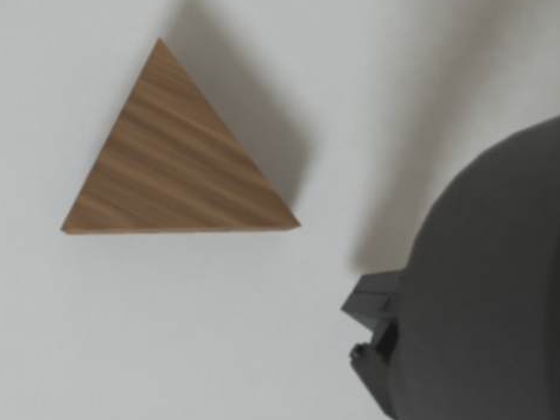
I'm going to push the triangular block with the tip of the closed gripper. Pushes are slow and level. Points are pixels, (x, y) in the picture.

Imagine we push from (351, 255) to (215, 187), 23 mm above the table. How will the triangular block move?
It slides along with almost no turn.
